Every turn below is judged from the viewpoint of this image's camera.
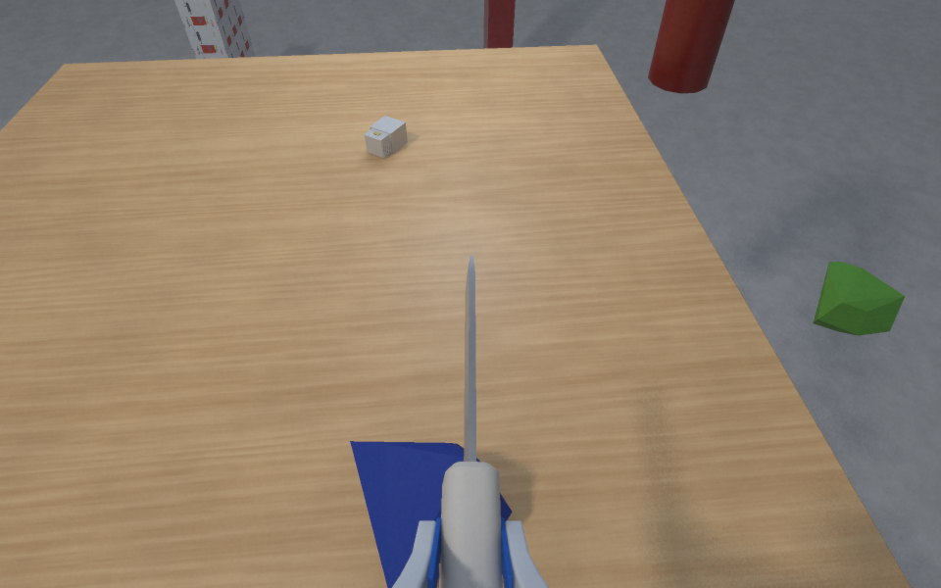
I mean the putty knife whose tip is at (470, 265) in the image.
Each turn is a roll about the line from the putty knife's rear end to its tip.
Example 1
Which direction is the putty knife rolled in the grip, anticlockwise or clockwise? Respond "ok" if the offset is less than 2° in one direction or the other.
Clockwise
